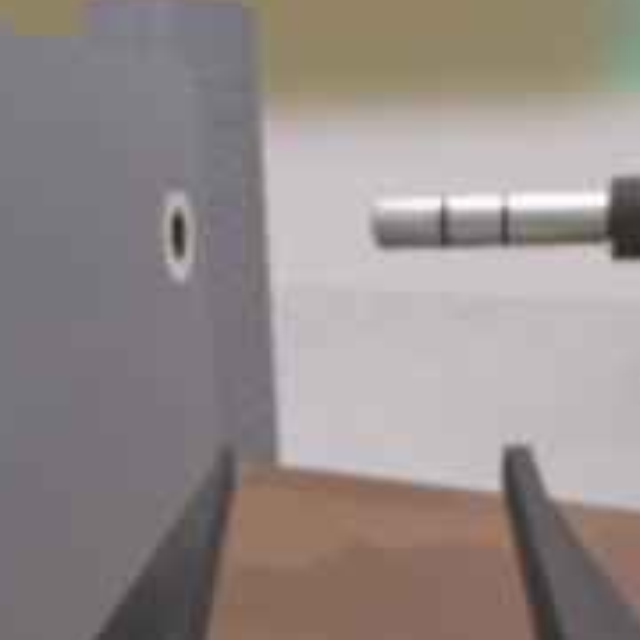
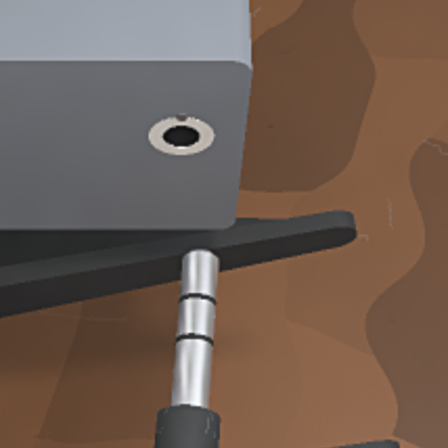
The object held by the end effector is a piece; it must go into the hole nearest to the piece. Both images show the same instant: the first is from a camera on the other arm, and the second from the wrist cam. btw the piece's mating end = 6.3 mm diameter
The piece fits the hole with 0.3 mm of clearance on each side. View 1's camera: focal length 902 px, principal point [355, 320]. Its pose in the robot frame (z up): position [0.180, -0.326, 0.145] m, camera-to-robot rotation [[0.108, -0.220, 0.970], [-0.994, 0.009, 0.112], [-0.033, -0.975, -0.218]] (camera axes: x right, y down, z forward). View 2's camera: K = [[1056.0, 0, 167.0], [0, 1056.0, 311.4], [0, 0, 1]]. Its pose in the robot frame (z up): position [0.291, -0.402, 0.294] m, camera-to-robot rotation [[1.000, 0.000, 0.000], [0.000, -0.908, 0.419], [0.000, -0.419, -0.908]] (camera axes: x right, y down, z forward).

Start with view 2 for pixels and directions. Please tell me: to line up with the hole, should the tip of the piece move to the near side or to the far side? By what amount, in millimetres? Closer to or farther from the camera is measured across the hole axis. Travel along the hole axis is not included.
far side, 0.1 mm
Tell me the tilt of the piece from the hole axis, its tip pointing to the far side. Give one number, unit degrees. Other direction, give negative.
1
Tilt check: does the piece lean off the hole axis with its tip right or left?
right
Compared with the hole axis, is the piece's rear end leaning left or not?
yes
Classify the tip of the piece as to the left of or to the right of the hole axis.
right
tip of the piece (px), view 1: [373, 226]
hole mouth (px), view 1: [178, 234]
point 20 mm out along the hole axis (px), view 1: [331, 231]
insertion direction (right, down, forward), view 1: [-0.99, 0.01, 0.11]
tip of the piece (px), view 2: [201, 255]
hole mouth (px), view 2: [181, 136]
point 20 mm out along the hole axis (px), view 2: [182, 231]
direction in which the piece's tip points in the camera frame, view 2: [0.08, -0.90, 0.43]
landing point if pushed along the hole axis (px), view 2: [199, 135]
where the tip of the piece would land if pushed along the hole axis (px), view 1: [186, 229]
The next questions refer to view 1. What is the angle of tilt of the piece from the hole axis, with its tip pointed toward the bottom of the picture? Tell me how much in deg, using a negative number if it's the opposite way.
0
